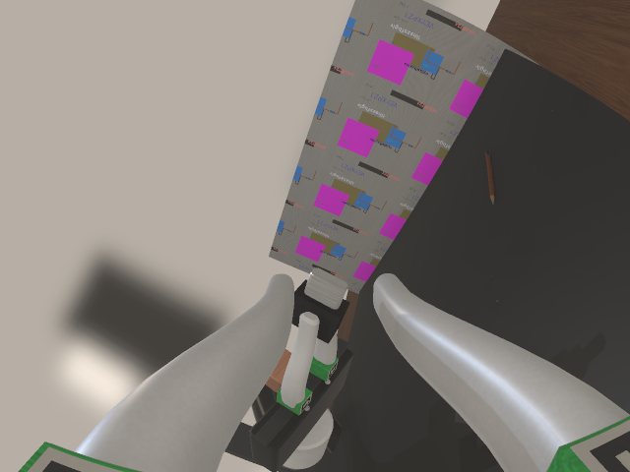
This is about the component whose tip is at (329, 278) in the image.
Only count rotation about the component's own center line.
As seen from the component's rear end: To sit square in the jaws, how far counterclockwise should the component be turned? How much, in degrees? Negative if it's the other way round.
6
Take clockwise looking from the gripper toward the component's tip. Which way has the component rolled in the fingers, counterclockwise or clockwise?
Clockwise
